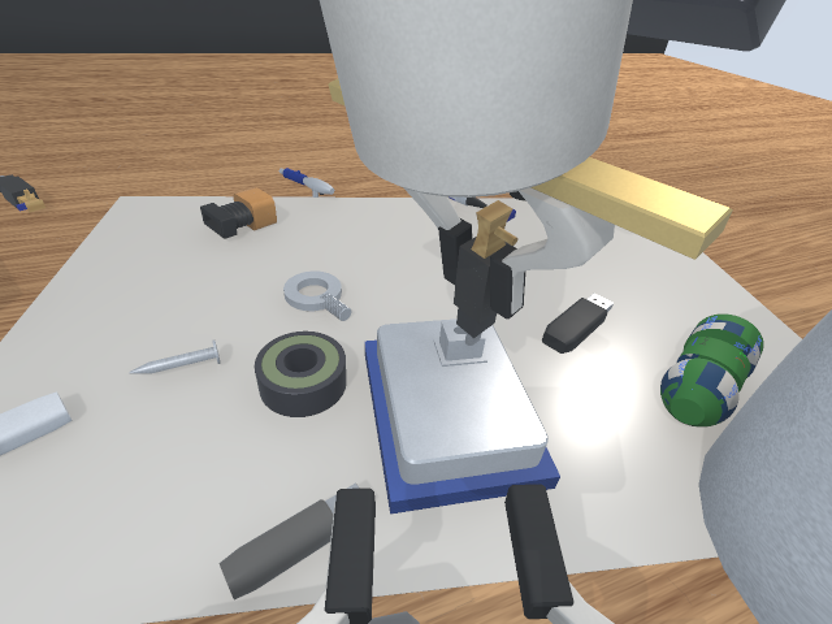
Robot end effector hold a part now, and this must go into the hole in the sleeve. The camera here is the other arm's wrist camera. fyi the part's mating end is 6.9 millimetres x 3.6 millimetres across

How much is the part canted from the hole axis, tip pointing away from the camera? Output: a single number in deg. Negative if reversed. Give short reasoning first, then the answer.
If it were straight, the part would be seen about 49° from end-on
It's seen about 39° from end-on
Its tail end leans 49 - 39 = 10° nearer to the camera, so its tip points further from the camera
So: 10

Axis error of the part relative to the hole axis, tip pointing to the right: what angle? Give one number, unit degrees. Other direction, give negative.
1

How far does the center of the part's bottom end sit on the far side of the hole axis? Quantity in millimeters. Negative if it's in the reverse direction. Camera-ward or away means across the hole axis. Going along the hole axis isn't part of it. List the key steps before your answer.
Tip at (472, 340), hole at (463, 330)
Gap along the axis ≈ 4.4 mm
Pushed straight in, it lands at (471, 348)
Its miss has a component of 17.1 px nearer to the camera
Scale that way ≈ 1.68 px/mm
Offset = 17.1 / 1.68 = 10.2 mm
So: -10.2
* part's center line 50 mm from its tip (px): (490, 234)
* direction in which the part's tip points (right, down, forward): [-0.02, 0.67, 0.74]
